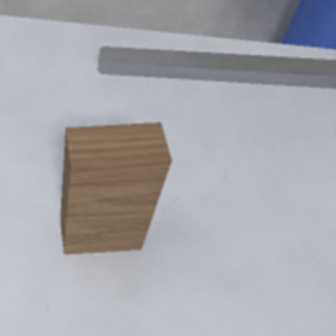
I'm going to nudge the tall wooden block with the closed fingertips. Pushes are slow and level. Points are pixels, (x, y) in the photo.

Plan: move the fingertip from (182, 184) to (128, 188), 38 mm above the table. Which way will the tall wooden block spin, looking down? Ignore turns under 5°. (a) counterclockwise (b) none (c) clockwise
a
